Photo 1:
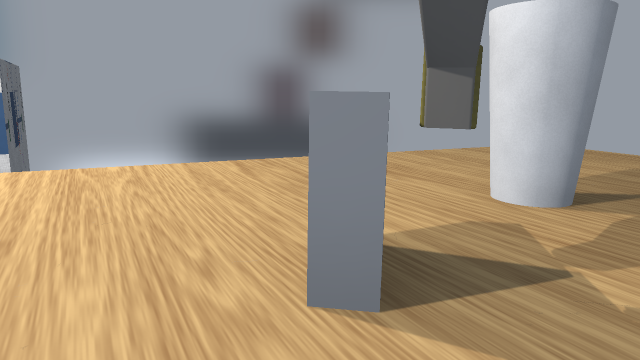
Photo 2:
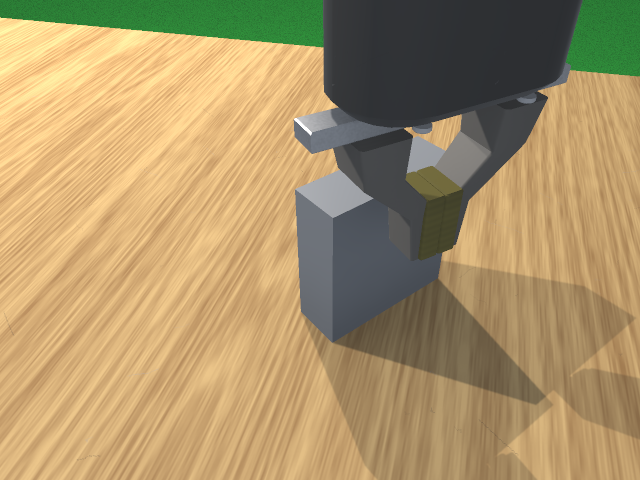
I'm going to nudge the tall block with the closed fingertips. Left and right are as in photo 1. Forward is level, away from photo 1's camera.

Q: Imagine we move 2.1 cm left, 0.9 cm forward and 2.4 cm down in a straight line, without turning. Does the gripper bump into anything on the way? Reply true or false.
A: true
